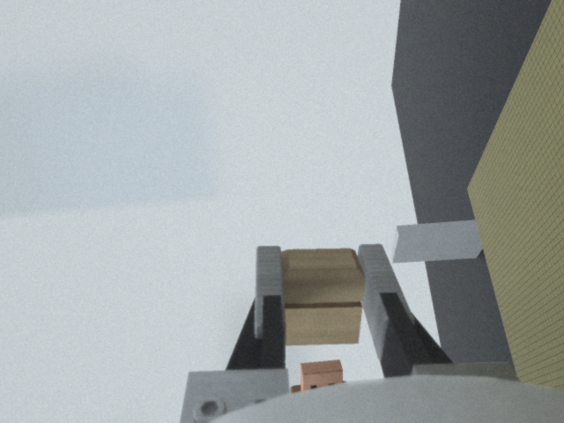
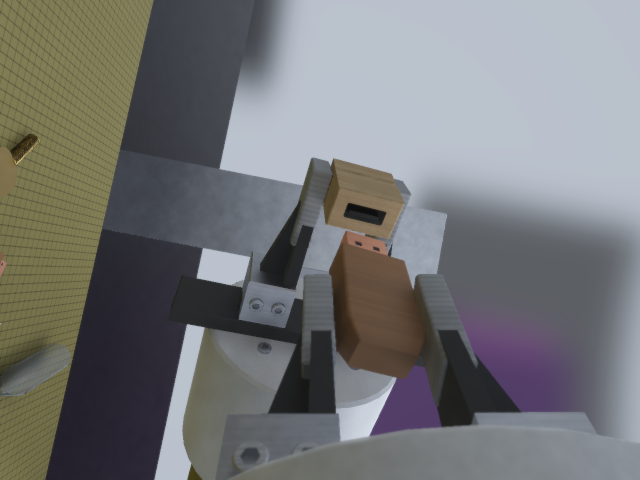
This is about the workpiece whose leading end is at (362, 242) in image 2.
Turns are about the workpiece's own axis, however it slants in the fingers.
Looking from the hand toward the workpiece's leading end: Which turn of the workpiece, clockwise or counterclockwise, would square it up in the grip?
counterclockwise
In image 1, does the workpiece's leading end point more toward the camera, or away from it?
toward
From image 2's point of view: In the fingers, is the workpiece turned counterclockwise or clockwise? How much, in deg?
18.9 degrees clockwise
